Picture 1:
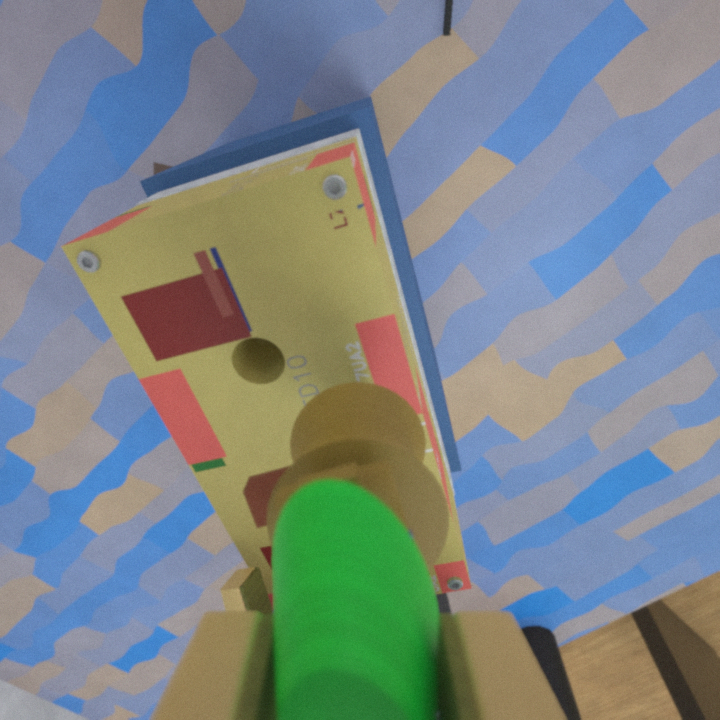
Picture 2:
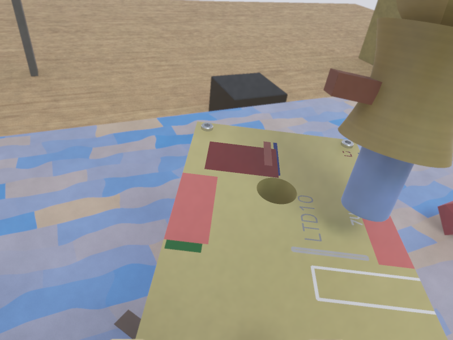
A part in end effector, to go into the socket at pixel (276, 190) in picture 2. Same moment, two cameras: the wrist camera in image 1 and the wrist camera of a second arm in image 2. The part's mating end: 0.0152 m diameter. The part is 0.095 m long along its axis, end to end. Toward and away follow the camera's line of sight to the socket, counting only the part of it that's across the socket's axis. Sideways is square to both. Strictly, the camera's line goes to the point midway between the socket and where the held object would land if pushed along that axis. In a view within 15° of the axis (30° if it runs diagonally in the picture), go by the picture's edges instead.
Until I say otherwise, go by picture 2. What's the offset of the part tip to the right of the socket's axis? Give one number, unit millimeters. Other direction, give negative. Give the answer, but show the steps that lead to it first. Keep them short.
Tip at (363, 209), socket at (276, 190)
Gap along the axis ≈ 10.8 mm
Pushed straight in, it lands at (352, 232)
Its miss has a component of 85.4 px to the right
Scale that way ≈ 2.88 px/mm
Offset = 85.4 / 2.88 = 29.7 mm
Final answer: 29.7
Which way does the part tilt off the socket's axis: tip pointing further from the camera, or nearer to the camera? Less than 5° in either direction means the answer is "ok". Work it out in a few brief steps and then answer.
If it were straight, the part would be seen about 53° from end-on
It's seen about 67° from end-on
Its tail end leans 67 - 53 = 14° further from the camera, so its tip points nearer to the camera
Final answer: Nearer
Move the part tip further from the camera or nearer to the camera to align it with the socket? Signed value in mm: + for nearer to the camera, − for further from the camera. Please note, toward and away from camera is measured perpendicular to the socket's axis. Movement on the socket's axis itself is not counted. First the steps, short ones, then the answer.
Picture 2: tip at (363, 209), socket at (276, 190)
Picture 1: tip at (357, 412), socket at (258, 361)
Let g be the gap along the axis, d the offset away from picture 2's camera, and s the offset to the right in picture 2
s ≈ 29.7 mm
In picture 2 it looks 1.1 mm out along the axis: 0.78 g + 0.62 d - 0.09 s = 1.1
In picture 1 it looks 3.1 mm out along the axis: 0.53 g - 0.8 d - 0.29 s = 3.1
Solving: g = 10.8 mm, d = -7.5 mm
Final answer: -7.5
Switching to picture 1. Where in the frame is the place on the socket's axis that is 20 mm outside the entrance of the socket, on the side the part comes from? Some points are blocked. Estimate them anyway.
(242, 400)
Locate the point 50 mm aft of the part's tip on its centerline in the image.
(357, 511)
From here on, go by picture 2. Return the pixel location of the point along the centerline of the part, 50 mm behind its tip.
(433, 46)
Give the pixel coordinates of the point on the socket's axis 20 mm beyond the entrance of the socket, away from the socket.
(287, 146)
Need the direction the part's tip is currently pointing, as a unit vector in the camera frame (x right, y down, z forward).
[-0.20, 0.89, 0.40]
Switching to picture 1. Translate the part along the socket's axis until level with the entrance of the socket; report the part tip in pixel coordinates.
(358, 391)
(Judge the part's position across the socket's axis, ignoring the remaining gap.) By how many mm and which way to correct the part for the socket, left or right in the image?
30.5 mm left
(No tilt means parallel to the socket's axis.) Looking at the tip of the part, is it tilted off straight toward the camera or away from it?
Away
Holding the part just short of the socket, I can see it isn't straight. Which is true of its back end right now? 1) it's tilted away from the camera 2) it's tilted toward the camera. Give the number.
2
